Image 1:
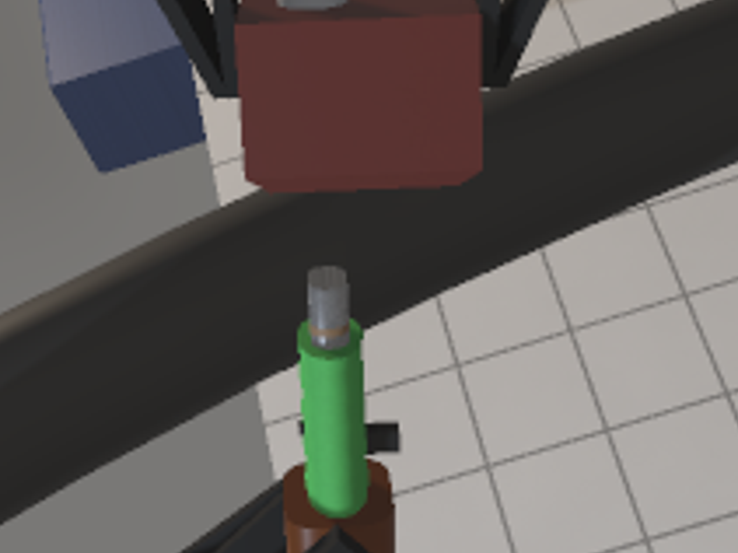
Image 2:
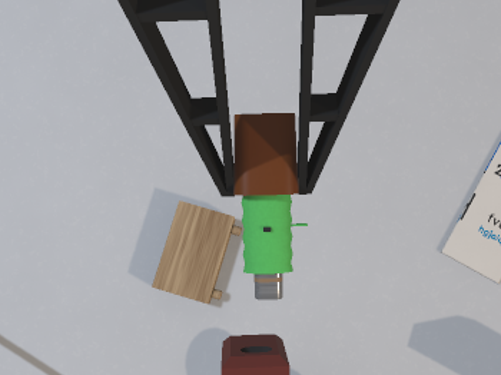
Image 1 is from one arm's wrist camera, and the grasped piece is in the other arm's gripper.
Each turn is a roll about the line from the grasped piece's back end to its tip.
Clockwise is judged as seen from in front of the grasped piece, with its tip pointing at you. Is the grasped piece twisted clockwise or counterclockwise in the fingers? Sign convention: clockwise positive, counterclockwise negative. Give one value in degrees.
0

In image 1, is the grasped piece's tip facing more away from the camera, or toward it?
Toward
